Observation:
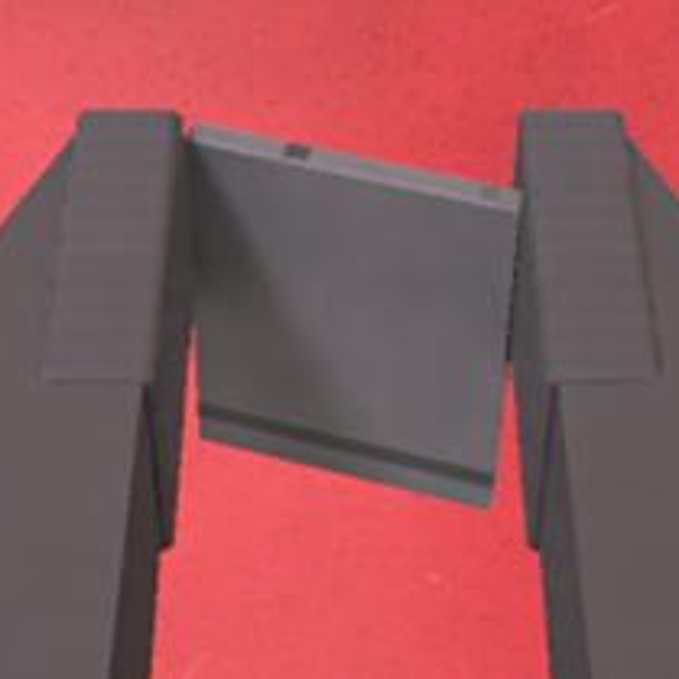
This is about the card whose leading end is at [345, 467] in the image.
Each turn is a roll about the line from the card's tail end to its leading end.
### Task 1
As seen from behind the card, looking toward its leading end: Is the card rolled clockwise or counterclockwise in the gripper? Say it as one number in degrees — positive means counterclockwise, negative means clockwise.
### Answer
-17
